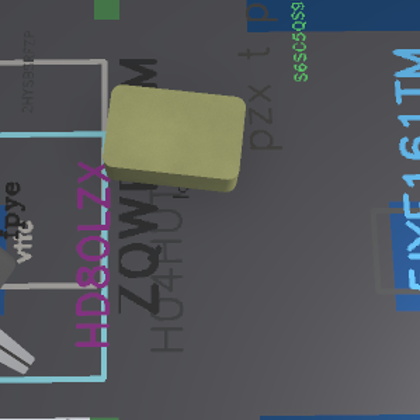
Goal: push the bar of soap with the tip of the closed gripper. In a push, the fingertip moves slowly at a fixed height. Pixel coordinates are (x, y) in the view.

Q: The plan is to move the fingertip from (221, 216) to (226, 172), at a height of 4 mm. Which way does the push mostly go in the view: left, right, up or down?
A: up

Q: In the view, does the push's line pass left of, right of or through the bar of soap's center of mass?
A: Right of it

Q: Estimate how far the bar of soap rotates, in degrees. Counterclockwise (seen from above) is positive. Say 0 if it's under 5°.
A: 24
